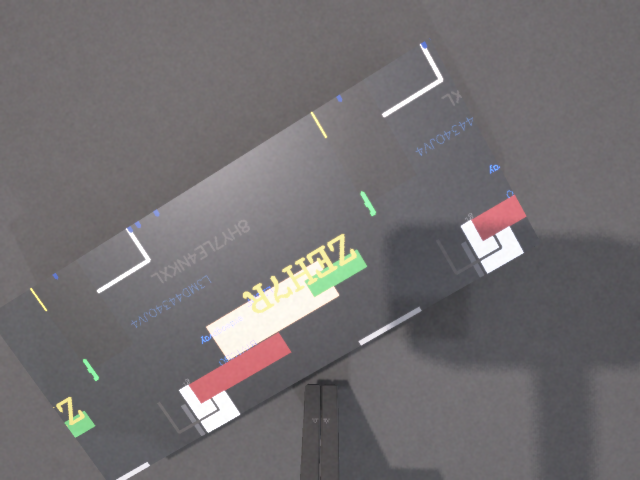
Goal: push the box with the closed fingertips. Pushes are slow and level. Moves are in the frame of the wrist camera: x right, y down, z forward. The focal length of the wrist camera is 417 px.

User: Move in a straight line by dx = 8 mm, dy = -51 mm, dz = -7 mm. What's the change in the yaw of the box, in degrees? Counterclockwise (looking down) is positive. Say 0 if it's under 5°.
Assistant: 26

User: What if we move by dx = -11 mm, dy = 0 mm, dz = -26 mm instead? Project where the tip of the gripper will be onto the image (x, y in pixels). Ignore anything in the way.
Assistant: [274, 439]

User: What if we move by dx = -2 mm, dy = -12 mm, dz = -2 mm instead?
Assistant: [312, 359]
